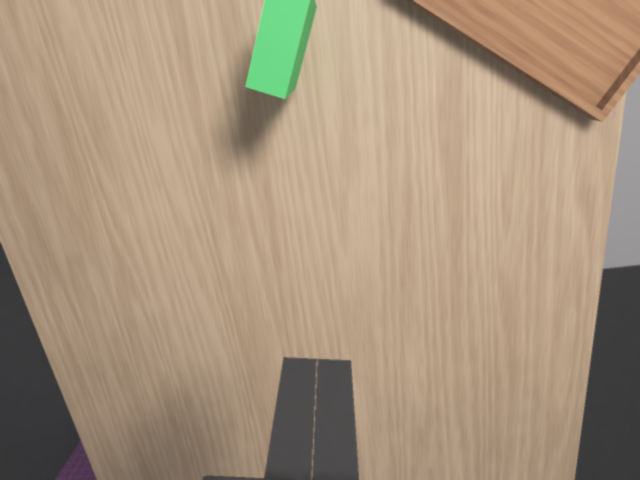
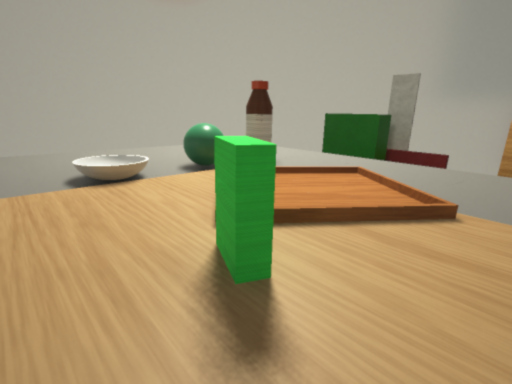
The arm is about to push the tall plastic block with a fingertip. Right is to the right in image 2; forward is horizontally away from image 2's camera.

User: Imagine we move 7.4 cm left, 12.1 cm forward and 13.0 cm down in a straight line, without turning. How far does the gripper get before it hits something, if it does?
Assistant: All the way
